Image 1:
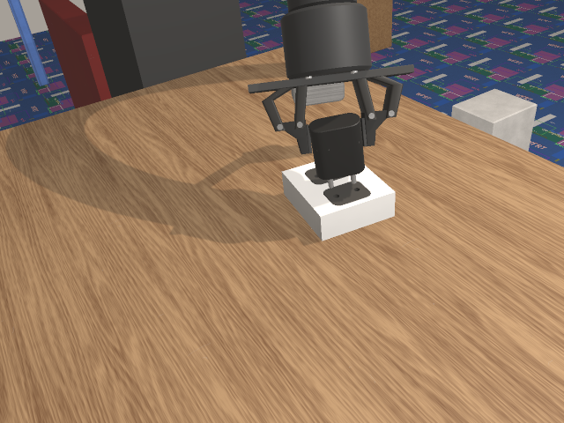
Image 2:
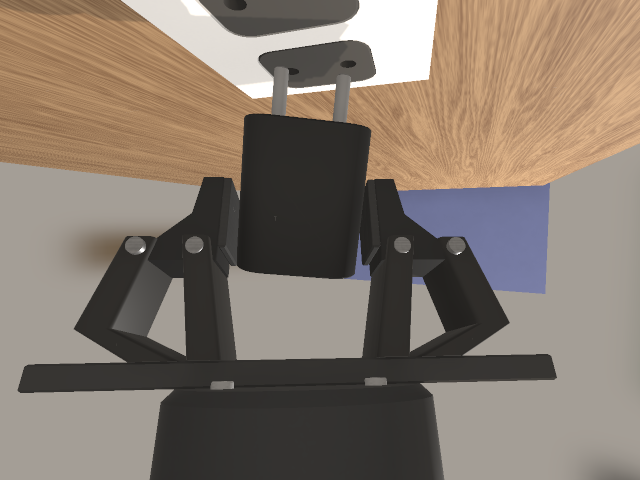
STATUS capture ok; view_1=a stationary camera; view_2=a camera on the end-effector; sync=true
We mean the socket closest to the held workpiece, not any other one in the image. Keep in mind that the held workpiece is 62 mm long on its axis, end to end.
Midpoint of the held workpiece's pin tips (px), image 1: (342, 184)
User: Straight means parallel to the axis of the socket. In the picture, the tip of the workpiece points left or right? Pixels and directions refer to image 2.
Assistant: right
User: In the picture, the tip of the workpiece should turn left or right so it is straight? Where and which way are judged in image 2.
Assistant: left
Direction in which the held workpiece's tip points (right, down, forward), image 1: [0.17, 0.72, 0.67]
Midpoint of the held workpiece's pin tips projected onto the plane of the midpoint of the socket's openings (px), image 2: (313, 57)
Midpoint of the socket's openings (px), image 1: (346, 192)
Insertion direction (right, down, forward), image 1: [0.09, 0.81, 0.58]
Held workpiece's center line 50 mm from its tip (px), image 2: (299, 233)
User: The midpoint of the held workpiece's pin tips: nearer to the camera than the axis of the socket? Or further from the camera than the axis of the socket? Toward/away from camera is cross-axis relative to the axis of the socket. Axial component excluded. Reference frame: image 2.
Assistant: Nearer
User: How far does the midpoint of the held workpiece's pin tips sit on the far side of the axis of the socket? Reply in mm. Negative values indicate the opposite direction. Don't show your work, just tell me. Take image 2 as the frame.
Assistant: -6.7
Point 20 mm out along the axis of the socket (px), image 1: (346, 172)
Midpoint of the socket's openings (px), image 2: (319, 67)
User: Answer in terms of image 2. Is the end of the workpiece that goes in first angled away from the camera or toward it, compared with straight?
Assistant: toward
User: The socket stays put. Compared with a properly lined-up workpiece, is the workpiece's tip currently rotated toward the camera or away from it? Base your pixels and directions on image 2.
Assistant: The tip is rotated 6° toward the camera.
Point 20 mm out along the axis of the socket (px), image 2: (319, 131)
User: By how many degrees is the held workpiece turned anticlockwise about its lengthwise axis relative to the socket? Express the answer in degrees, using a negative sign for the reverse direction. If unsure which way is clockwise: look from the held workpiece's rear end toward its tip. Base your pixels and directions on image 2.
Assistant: -19
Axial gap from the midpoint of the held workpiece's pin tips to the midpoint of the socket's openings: 4.0 mm
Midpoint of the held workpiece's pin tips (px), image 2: (313, 71)
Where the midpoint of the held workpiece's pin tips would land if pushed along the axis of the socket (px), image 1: (342, 188)
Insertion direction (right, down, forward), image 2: [0.00, -1.00, -0.06]
